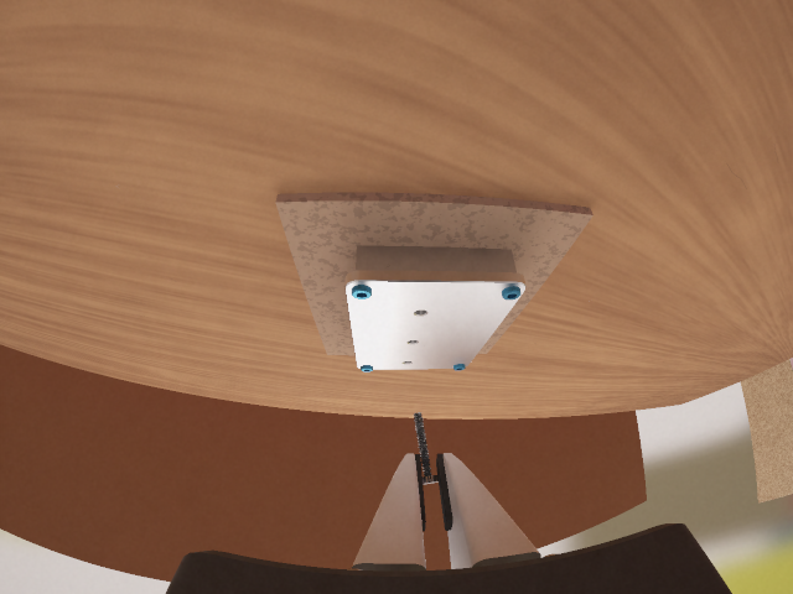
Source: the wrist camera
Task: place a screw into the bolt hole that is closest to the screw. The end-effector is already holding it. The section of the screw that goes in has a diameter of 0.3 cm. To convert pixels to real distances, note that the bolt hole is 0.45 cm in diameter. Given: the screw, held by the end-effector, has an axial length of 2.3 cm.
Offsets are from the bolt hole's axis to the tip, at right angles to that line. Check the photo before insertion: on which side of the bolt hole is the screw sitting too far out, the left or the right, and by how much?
The left, 3 mm

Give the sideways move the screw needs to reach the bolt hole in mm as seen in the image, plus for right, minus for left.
+3 mm

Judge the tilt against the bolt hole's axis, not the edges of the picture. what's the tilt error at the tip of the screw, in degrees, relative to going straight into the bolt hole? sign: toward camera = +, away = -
-5°

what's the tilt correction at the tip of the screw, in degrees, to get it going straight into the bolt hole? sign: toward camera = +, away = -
+5°

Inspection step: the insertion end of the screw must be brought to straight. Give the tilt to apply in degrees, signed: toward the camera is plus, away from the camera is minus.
5°

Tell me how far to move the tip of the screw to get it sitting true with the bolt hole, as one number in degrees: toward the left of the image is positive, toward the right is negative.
-7°
